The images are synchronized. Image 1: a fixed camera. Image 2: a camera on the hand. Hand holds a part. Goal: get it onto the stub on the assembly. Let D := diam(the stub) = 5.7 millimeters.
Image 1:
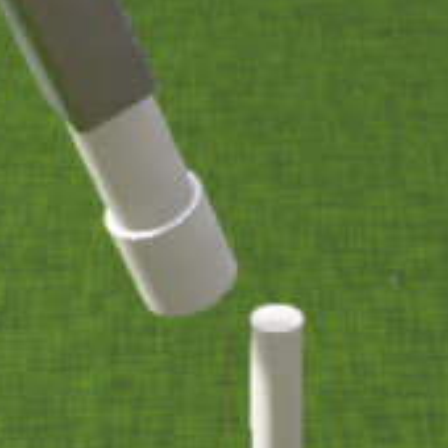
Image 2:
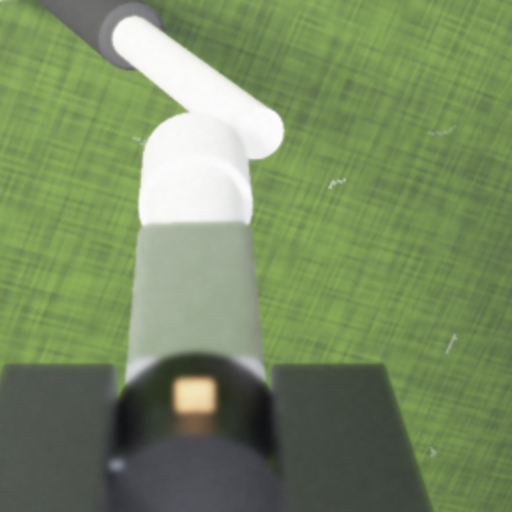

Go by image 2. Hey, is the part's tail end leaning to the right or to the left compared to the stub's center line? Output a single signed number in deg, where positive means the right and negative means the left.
-21
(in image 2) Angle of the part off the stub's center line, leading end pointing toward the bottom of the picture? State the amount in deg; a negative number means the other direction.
-2
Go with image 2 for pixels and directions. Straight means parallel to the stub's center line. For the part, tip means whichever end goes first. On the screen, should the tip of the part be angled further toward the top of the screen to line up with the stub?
No
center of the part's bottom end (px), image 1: (191, 283)
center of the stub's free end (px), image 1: (276, 318)
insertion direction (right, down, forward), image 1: [-0.01, 0.91, 0.41]
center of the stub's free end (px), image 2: (258, 134)
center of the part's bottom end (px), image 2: (195, 161)
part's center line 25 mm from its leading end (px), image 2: (195, 266)
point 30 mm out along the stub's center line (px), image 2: (388, 233)
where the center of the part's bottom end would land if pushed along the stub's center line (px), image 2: (172, 140)
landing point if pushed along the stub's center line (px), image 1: (192, 338)
